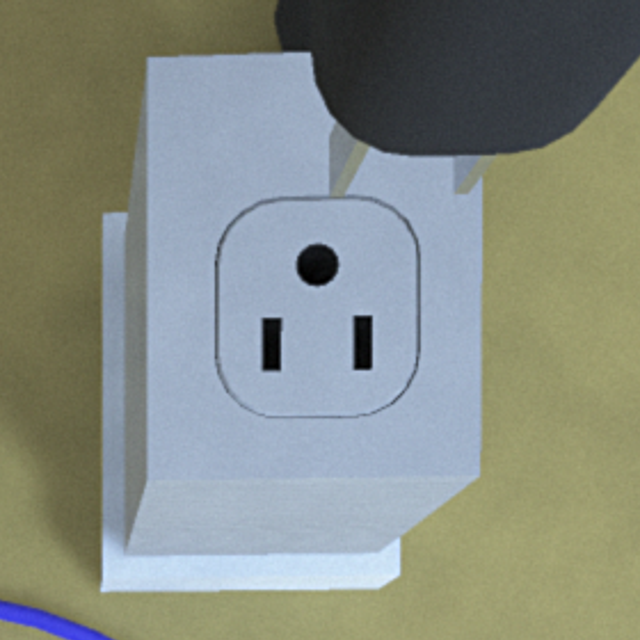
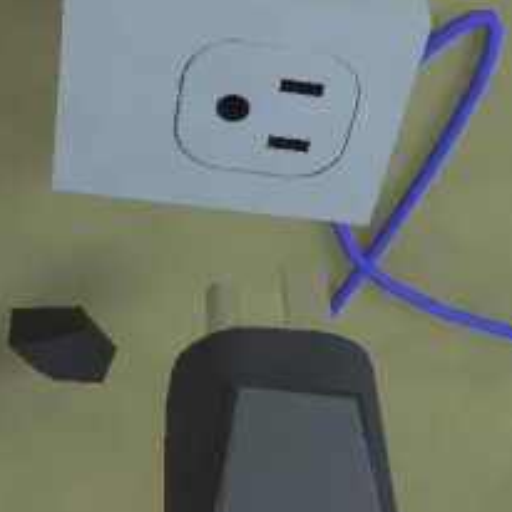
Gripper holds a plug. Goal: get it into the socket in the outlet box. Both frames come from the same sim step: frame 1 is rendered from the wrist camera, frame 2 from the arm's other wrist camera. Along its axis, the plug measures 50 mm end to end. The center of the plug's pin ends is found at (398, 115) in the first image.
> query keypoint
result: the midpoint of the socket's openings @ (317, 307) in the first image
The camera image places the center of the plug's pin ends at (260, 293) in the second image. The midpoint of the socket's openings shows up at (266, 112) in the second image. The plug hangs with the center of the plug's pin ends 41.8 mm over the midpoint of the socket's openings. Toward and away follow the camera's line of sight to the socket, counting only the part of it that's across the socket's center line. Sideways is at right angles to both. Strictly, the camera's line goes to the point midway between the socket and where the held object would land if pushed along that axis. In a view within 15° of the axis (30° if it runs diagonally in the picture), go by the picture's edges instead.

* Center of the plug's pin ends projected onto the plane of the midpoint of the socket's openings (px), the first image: (305, 299)
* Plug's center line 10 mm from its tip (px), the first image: (431, 54)

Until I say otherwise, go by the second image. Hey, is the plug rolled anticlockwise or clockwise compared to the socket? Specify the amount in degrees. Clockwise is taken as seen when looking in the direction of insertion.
0 degrees

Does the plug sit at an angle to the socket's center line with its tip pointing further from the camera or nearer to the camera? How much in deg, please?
0 degrees
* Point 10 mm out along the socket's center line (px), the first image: (335, 273)
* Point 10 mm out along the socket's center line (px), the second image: (267, 149)

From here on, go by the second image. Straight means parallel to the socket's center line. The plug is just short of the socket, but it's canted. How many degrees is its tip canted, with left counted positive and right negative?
+3°
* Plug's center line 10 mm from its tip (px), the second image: (264, 345)
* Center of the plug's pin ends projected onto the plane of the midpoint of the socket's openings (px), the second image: (258, 119)

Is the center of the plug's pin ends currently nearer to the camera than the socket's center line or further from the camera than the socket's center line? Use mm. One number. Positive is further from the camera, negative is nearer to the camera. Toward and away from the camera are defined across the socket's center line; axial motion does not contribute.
1.4

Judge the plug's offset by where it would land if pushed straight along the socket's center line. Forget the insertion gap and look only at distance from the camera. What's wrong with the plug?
Too far from the camera.
